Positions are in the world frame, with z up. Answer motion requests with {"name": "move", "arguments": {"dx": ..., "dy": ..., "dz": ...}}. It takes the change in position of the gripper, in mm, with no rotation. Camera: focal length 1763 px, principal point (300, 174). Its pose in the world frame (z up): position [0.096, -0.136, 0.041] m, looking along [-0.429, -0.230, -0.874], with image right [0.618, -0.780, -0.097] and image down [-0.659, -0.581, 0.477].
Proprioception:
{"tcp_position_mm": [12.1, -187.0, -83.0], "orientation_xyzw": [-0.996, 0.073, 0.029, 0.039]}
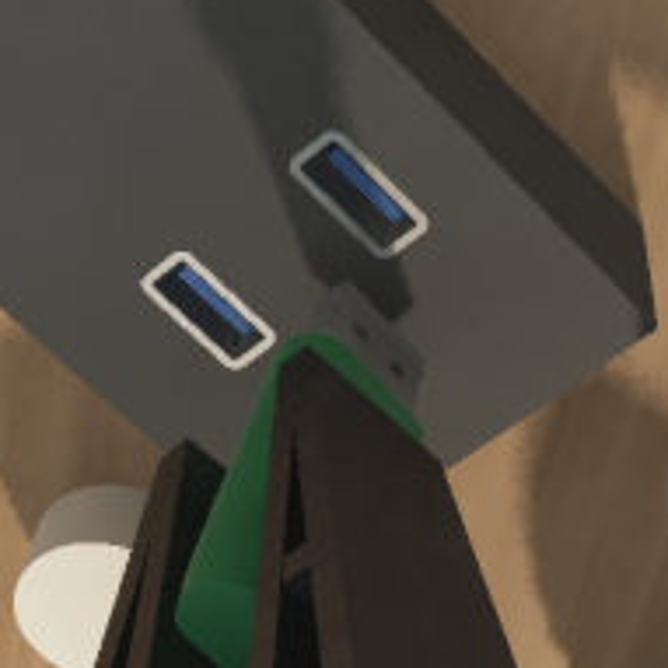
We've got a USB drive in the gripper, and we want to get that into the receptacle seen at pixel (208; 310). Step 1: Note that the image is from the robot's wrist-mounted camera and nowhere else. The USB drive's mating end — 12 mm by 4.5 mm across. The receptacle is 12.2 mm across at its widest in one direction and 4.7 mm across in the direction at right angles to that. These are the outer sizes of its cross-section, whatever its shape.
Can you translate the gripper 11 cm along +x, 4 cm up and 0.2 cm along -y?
{"name": "move", "arguments": {"dx": 110.0, "dy": -2.0, "dz": 40.0}}

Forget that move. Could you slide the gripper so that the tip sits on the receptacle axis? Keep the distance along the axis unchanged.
{"name": "move", "arguments": {"dx": -10.1, "dy": 13.2, "dz": 0.0}}

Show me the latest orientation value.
[-0.996, 0.073, 0.029, 0.039]
